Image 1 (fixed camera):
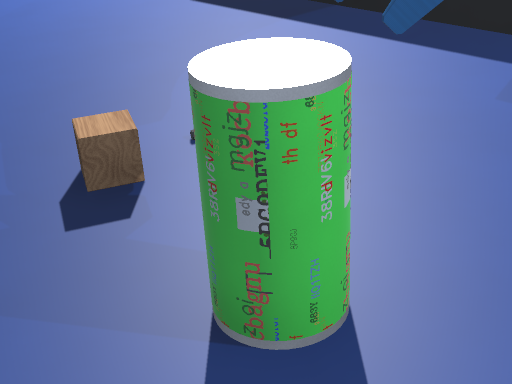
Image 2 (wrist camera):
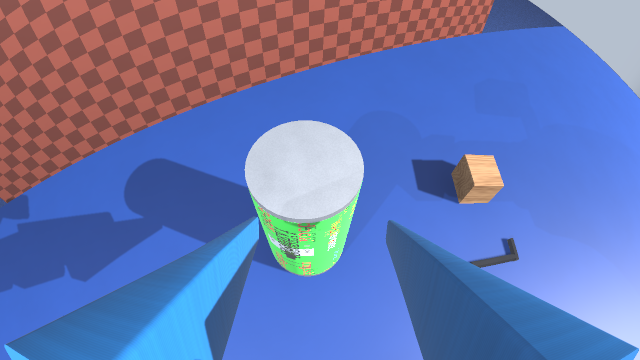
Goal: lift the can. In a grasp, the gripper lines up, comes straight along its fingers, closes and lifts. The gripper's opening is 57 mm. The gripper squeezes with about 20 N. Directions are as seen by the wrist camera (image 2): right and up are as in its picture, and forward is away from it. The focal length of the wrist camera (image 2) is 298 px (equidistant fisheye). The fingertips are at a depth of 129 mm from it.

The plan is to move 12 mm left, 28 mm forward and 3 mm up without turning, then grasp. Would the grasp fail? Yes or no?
Yes

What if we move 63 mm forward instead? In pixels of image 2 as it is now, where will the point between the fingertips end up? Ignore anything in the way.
(322, 213)

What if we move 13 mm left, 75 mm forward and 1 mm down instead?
(303, 212)

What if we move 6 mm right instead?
(337, 229)

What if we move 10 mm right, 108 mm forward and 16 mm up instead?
(333, 187)

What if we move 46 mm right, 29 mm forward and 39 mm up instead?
(406, 148)

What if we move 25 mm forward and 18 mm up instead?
(322, 186)

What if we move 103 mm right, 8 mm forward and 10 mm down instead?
(511, 237)

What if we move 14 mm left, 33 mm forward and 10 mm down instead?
(297, 238)
